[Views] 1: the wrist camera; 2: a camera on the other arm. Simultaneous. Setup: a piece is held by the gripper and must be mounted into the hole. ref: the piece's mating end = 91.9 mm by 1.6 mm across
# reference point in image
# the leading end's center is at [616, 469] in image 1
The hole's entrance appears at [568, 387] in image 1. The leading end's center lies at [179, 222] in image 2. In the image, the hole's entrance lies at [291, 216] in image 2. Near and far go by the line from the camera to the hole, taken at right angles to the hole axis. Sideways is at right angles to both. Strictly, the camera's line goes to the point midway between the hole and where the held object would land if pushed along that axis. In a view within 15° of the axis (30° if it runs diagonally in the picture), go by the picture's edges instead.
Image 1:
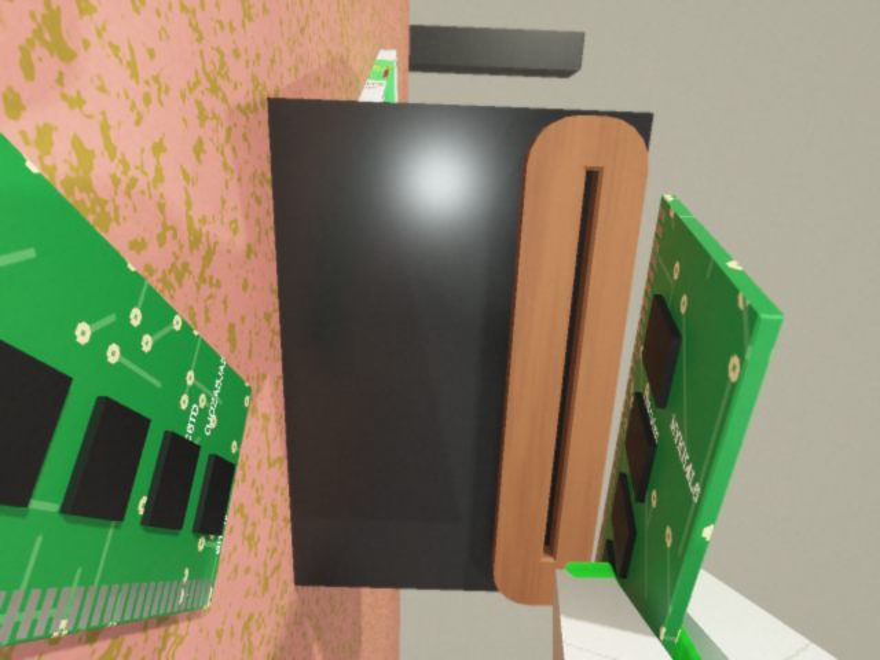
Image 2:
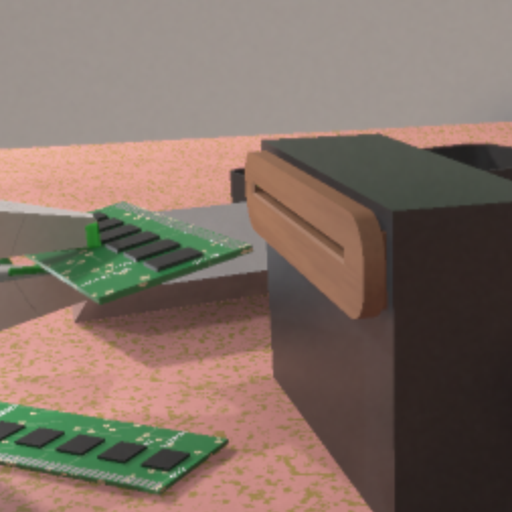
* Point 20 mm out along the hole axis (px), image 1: [594, 429]
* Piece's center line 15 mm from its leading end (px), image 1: [627, 542]
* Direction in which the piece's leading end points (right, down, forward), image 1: [0.19, -0.46, 0.87]
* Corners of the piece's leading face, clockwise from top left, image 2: [125, 201], [248, 243], [249, 250], [127, 207]
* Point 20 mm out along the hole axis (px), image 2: [216, 222]
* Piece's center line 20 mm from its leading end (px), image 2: [104, 247]
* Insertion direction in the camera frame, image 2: [0.94, -0.13, 0.32]
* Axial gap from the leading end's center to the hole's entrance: 30 mm
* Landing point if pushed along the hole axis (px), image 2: [293, 214]
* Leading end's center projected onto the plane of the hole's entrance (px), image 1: [572, 397]
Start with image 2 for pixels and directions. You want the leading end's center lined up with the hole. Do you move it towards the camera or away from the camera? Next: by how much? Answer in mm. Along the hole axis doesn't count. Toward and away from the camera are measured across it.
3 mm away
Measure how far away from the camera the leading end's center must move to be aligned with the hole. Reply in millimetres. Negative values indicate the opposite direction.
3
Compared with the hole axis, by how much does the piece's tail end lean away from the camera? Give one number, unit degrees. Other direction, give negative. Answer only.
-9
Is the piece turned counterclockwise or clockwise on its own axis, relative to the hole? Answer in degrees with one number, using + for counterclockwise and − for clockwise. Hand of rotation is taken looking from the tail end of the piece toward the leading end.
2
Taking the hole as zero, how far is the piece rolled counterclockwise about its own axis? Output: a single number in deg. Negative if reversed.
2
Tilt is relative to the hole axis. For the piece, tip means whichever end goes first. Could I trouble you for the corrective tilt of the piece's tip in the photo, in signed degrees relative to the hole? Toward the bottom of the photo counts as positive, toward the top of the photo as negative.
+13°
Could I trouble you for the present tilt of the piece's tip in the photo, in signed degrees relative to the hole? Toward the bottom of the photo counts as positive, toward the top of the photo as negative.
-13°
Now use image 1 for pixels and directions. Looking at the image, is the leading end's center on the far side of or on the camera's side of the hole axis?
Far side
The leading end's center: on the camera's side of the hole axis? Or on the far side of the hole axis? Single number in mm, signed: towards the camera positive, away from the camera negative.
-3
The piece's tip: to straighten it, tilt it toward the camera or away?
Away, by 4°.
